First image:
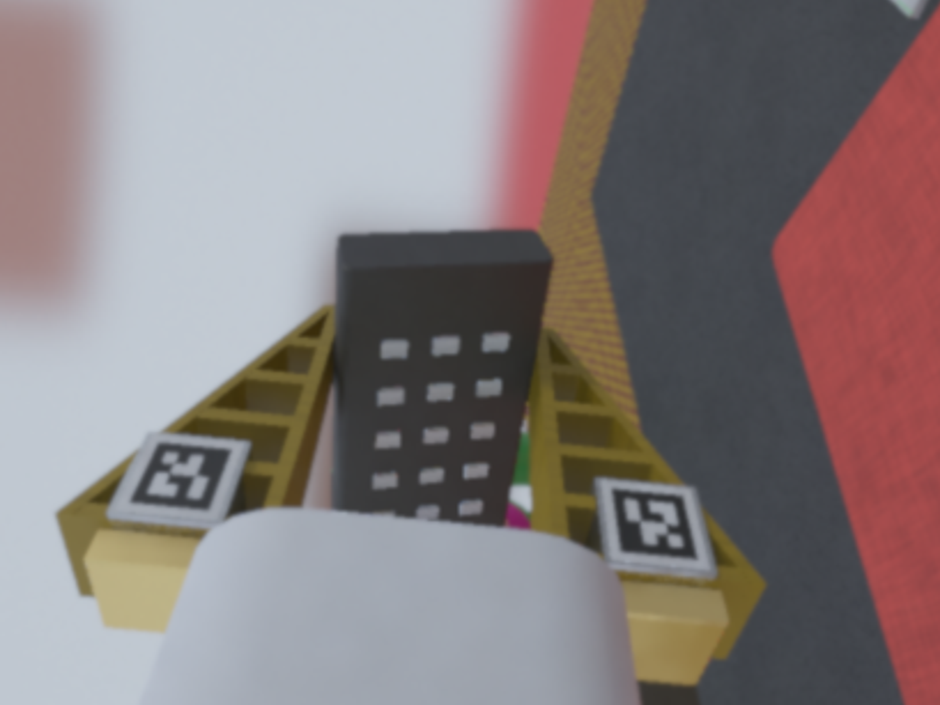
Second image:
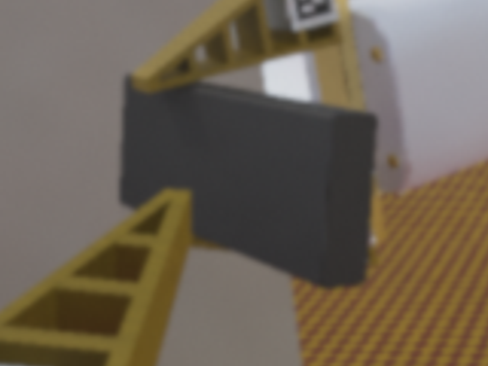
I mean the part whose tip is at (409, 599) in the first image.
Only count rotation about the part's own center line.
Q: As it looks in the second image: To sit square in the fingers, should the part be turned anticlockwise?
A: Yes
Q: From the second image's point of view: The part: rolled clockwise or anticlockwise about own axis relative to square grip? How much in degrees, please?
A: 16° clockwise
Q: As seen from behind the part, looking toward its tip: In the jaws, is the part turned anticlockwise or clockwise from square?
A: Anticlockwise
